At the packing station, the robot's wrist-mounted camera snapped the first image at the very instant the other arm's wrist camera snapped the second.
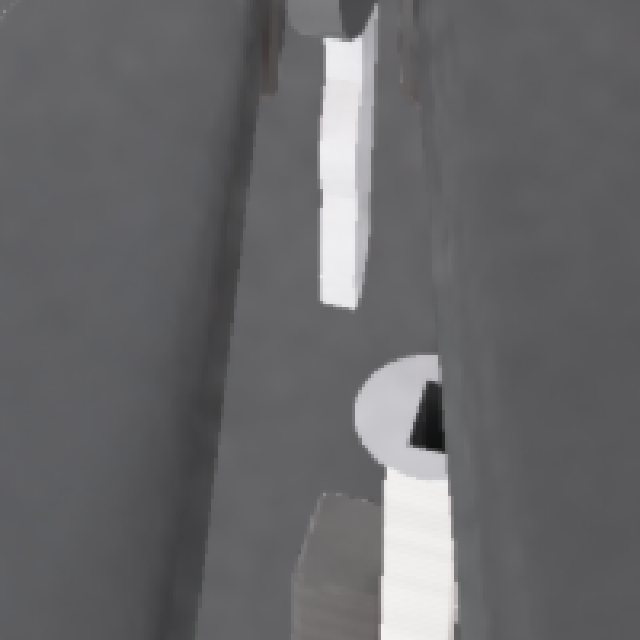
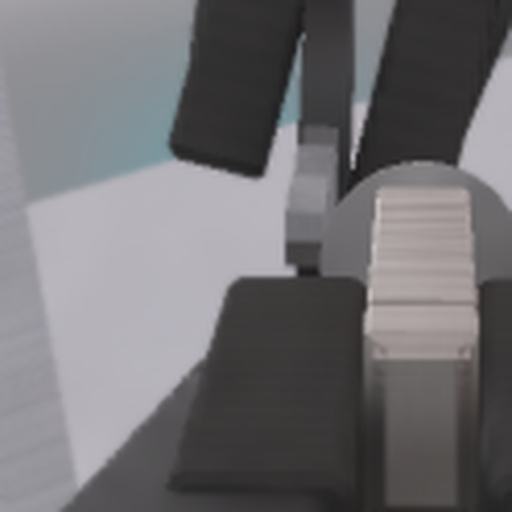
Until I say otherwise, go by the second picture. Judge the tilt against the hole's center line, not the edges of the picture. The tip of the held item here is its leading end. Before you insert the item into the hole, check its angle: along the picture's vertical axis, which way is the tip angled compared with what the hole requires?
Up

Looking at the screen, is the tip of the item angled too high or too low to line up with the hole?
Too high

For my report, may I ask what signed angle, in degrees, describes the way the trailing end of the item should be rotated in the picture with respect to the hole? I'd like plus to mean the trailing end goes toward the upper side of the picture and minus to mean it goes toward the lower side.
+3°

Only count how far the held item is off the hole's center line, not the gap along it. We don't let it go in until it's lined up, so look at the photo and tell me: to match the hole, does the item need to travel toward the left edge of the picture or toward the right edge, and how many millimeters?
Toward the right edge, 8 mm

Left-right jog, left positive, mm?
-8 mm
